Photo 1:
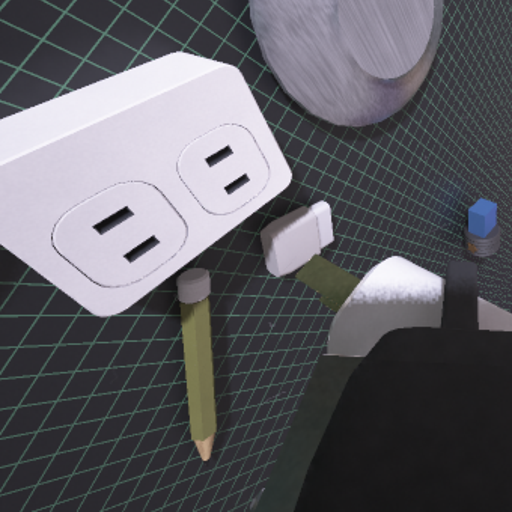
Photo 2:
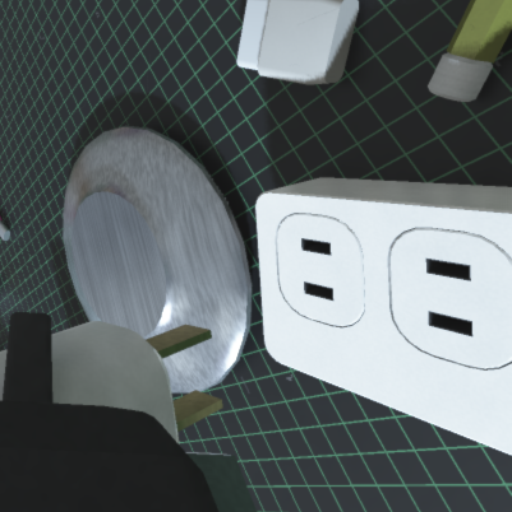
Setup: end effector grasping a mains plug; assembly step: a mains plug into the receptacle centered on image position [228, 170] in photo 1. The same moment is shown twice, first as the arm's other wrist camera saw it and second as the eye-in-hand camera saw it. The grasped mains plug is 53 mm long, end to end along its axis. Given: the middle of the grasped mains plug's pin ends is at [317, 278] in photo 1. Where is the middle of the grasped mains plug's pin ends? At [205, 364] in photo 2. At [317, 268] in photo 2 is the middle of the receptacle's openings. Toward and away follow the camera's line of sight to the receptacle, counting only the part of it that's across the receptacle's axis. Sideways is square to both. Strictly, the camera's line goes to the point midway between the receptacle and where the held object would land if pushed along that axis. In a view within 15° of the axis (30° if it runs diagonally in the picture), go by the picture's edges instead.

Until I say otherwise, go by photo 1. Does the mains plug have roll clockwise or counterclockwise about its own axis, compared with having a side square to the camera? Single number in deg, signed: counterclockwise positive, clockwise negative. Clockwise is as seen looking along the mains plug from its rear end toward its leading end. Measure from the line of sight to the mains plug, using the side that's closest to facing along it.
-9

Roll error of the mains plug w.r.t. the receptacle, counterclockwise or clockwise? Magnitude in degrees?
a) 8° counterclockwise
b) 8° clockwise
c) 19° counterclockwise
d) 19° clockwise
a

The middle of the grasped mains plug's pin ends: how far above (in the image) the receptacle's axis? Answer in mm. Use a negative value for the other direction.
-13.8

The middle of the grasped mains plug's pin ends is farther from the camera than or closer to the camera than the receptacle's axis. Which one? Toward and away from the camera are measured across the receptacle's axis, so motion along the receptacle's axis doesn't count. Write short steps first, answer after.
Photo 1: leading end at [317, 278], receptacle at [228, 170]
Photo 2: leading end at [205, 364], receptacle at [317, 268]
Let g be the gap along the axis, d the offset away from photo 1's camera, and s the offset downward in photo 1
s ≈ 13.8 mm
In photo 1 it looks 29.4 mm out along the axis: 0.56 g + 0.83 d - 0.07 s = 29.4
In photo 2 it looks 26.0 mm out along the axis: 0.58 g - 0.14 d - 0.8 s = 26.0
Solving: g = 62.5 mm, d = -5.6 mm
So: Closer

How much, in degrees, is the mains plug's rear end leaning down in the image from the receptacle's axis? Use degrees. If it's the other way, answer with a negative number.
1

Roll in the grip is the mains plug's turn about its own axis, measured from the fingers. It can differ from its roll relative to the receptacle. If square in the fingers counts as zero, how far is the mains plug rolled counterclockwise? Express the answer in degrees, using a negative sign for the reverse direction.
27
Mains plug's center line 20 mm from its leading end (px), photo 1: [379, 316]
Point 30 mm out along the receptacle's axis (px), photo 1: [284, 197]
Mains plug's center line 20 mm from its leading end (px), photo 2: [123, 401]
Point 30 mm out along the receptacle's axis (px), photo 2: [247, 297]
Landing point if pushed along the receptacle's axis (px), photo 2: [374, 281]
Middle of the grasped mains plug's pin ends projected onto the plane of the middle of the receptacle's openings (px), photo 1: [184, 198]
